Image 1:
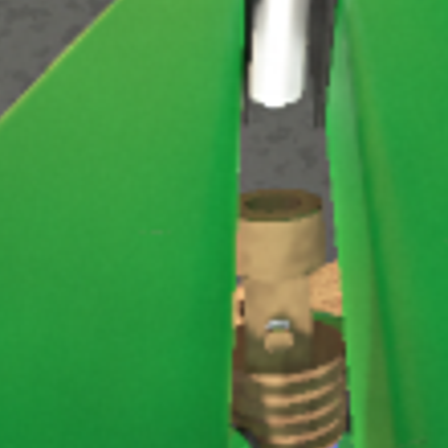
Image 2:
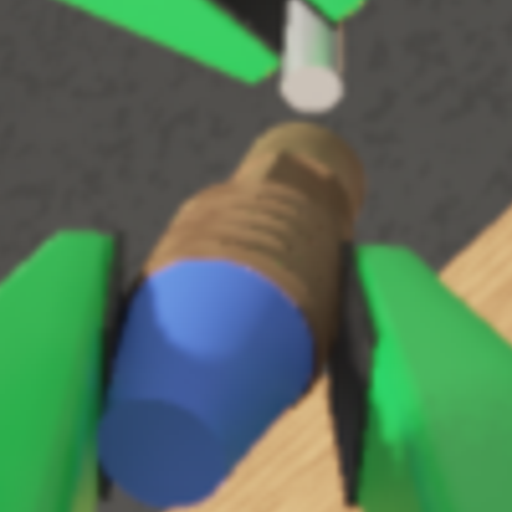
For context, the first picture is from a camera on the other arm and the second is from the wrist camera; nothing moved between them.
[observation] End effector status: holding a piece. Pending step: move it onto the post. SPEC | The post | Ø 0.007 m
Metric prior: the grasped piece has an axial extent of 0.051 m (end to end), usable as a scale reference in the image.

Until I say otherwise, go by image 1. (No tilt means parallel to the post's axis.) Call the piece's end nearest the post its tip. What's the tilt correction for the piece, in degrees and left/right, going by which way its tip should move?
6.9° right
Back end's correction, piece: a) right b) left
b
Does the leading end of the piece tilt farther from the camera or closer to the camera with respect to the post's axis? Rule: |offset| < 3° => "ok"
Farther
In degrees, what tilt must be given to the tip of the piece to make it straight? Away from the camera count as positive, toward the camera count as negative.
-19.6°
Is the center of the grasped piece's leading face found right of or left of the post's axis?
Right
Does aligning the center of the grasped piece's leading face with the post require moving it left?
Yes
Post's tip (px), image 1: (274, 89)
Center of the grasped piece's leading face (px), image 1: (273, 203)
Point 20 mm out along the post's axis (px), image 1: (264, 215)
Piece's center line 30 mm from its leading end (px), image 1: (281, 402)
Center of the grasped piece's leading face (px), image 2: (305, 179)
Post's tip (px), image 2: (311, 88)
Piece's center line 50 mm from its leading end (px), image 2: (165, 446)
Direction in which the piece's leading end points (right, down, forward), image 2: [0.31, -0.45, 0.83]
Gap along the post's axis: 17.2 mm
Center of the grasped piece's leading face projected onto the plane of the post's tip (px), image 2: (313, 79)
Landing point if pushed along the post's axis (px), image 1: (282, 93)
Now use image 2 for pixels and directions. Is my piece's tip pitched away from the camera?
Yes.
